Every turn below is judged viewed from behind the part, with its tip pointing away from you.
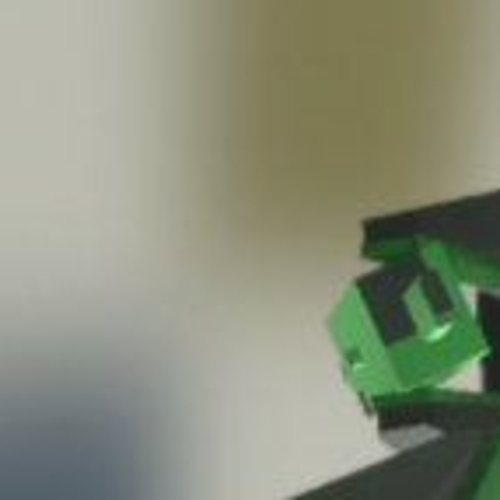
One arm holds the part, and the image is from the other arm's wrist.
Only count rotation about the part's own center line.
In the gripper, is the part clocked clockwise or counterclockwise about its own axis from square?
clockwise
